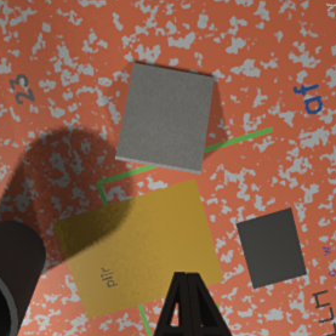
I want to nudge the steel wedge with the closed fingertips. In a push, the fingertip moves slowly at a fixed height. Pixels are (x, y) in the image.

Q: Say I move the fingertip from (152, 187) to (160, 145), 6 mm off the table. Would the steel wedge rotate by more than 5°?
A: No.
